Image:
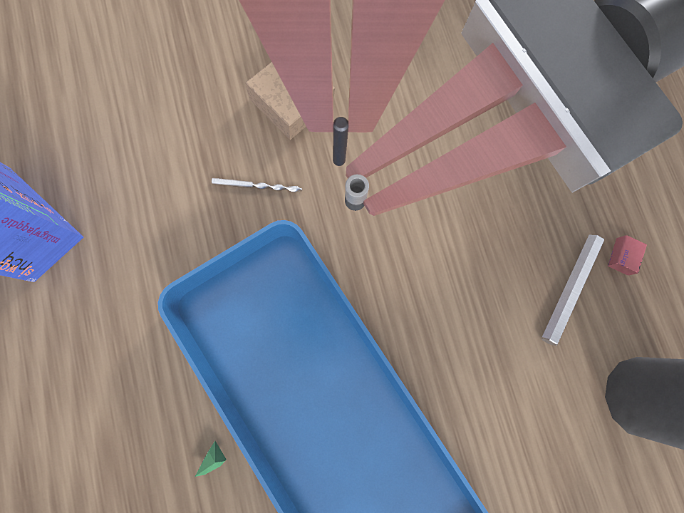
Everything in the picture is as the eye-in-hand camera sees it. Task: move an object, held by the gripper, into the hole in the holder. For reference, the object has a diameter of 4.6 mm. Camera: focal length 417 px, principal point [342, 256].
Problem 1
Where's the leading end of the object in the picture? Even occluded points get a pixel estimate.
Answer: [339, 160]

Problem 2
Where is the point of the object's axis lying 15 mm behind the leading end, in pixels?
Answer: [340, 142]

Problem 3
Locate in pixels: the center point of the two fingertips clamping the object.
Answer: [340, 126]

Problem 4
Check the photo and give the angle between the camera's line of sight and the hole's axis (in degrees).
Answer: 18.6°

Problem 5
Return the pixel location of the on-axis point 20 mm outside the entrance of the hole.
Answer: [359, 168]

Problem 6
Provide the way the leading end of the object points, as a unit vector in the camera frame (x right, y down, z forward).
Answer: [-0.03, 0.16, 0.99]

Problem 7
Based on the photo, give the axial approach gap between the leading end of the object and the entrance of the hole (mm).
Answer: 27.2 mm

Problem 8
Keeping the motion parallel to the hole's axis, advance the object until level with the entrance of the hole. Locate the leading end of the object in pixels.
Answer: [339, 184]

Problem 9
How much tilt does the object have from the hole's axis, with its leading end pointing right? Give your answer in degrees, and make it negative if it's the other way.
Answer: -1.2

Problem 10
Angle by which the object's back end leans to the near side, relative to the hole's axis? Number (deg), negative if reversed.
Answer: -0.5
